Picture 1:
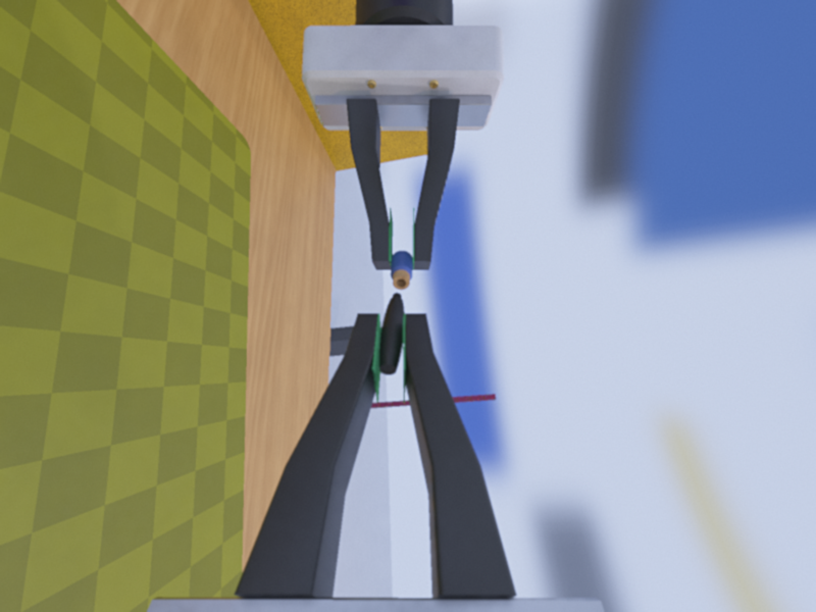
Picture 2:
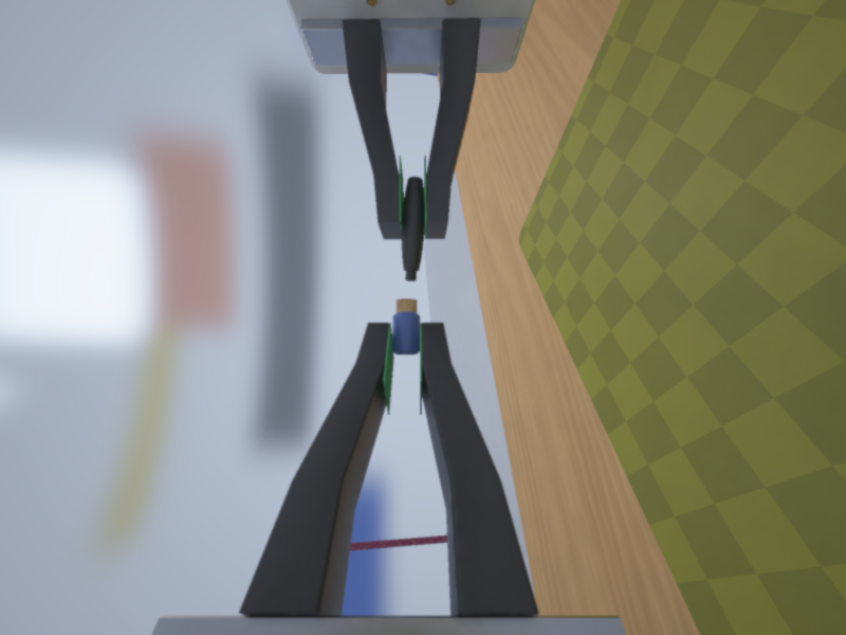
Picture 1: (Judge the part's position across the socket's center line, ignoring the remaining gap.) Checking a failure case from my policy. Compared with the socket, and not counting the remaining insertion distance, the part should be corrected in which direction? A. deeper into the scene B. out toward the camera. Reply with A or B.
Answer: B

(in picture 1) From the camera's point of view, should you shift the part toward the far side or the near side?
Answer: The near side

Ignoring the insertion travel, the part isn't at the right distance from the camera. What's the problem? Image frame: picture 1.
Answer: It's too far from the camera.

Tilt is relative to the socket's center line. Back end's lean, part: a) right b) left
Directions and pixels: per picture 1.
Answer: b

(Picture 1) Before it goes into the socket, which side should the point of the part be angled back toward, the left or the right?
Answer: It should be angled back toward the left.

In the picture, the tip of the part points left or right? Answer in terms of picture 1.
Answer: right

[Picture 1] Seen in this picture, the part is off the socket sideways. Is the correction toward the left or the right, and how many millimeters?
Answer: Toward the right, 1.8 mm

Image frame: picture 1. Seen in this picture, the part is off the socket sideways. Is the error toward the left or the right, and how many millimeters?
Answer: Toward the left, 1.8 mm

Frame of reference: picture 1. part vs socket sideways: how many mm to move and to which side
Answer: 1.8 mm, right
